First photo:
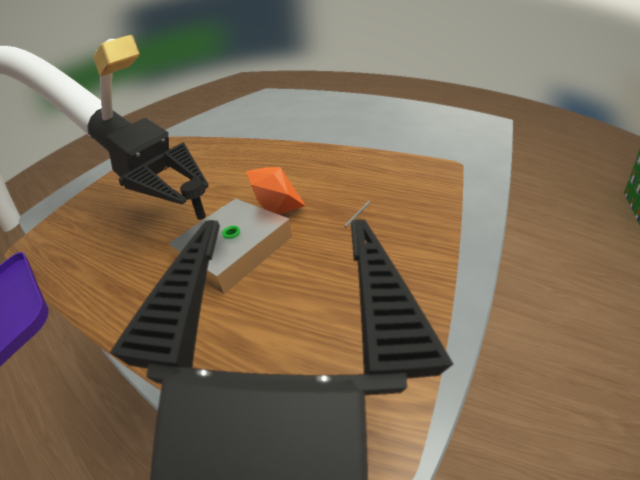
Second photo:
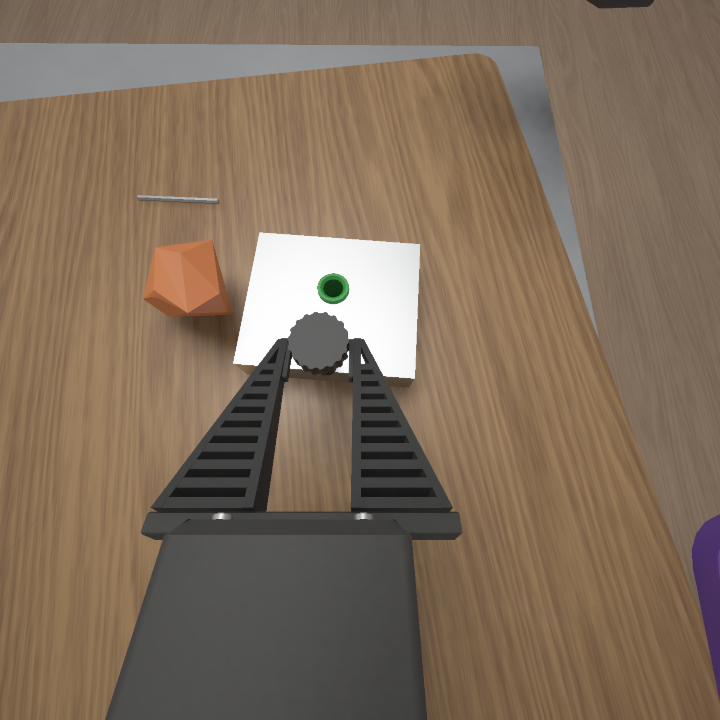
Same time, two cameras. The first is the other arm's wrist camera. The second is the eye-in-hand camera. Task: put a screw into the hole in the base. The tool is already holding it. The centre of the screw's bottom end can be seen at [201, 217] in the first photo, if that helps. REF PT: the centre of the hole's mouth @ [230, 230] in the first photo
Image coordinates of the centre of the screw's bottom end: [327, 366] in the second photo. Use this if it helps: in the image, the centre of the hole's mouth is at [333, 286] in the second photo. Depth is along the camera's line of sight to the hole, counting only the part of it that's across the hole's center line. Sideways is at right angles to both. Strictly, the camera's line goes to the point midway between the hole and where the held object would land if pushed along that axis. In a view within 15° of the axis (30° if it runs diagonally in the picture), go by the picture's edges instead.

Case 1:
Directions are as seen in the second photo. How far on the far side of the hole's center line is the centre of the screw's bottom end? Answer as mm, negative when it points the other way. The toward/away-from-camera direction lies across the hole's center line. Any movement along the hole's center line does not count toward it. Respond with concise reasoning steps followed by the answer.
The second photo: tip at [327, 366], hole at [333, 286]
The first photo: tip at [201, 217], hole at [230, 230]
Let g be the gap along the axis, d the offset away from the second photo's camera, and s the offset to the right in the second photo
s ≈ -11.5 mm
In the second photo it looks -37.5 mm out along the axis: 0.49 g + 0.87 d + 0.06 s = -37.5
In the first photo it looks 21.4 mm out along the axis: 0.83 g - 0.36 d - 0.43 s = 21.4
Solving: g = 1.2 mm, d = -43.0 mm
Answer: -43.0
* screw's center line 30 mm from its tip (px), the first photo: [193, 192]
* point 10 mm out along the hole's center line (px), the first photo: [228, 221]
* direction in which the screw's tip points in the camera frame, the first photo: [0.06, 0.78, 0.62]
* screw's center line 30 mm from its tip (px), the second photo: [320, 346]
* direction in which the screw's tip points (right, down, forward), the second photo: [0.00, 0.29, 0.96]
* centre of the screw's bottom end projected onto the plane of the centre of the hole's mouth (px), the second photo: [327, 366]
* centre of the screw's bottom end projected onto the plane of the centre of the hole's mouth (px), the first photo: [201, 218]
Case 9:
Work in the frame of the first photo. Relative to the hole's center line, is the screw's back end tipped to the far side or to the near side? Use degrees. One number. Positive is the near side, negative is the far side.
0
